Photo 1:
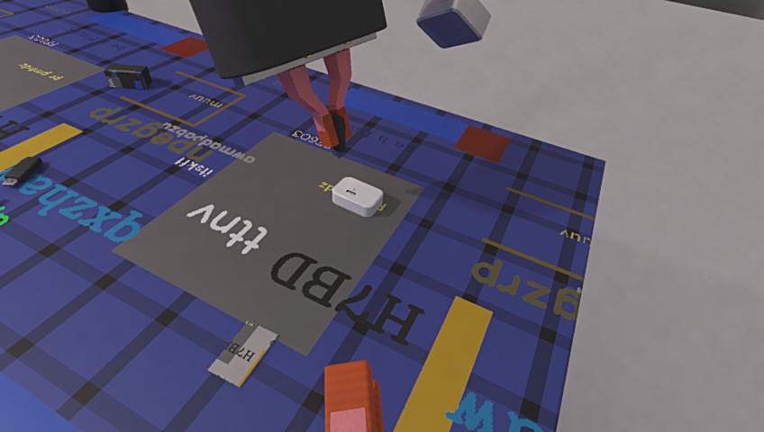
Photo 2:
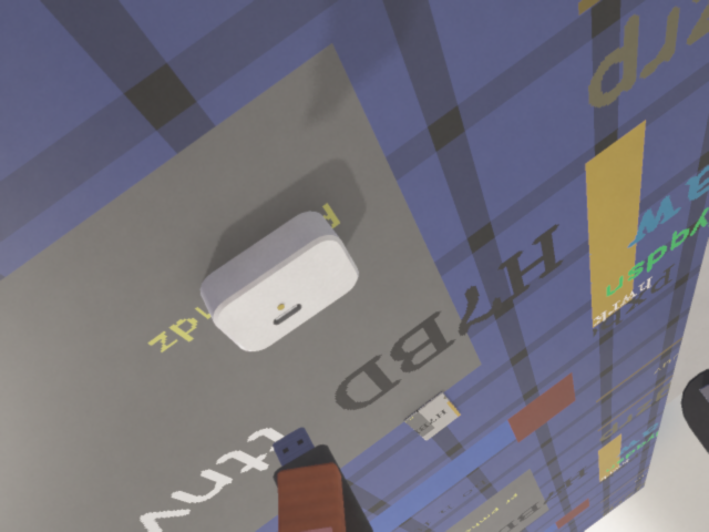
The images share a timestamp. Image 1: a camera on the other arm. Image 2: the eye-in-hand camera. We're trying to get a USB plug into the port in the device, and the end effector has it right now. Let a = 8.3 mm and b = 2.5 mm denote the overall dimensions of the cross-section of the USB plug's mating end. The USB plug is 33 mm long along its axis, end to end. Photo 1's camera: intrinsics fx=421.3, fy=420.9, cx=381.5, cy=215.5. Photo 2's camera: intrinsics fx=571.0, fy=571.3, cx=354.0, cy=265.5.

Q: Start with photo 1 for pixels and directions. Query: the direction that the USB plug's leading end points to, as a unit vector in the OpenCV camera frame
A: [-0.08, 0.72, 0.69]
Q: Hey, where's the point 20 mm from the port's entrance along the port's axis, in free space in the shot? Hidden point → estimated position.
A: [351, 172]
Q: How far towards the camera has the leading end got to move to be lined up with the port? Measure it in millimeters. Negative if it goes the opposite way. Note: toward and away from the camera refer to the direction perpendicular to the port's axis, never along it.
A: +8
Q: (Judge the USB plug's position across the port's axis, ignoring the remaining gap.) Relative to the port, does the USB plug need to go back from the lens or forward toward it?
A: Forward toward the lens, 8 mm.
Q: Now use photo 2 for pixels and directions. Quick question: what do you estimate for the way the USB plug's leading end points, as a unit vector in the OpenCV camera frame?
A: [-0.47, -0.63, 0.61]
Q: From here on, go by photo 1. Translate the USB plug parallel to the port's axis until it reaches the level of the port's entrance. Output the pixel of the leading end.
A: [336, 185]
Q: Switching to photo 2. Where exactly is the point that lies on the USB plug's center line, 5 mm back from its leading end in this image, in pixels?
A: [297, 454]
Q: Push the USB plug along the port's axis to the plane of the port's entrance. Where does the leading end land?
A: [242, 344]
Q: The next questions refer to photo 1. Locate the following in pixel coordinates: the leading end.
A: [336, 155]
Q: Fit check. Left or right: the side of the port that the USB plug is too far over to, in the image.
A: Left
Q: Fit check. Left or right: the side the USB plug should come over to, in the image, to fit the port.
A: Right
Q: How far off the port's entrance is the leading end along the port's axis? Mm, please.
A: 29 mm
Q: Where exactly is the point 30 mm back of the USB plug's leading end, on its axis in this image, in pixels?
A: [336, 120]
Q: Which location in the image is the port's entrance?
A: [351, 192]
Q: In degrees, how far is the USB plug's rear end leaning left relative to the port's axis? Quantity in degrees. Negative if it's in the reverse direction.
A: 0
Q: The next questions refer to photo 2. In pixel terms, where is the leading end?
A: [288, 436]
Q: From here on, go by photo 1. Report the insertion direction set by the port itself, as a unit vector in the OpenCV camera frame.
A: [-0.08, 0.72, 0.69]
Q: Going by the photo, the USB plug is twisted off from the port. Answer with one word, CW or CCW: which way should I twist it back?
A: CCW
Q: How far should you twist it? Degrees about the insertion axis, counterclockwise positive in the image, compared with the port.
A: +11
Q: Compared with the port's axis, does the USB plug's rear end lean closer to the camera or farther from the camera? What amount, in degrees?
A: 0 degrees
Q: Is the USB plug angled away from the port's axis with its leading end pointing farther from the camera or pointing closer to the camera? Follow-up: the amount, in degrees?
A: 0 degrees
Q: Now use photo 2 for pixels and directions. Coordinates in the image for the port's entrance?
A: [287, 314]
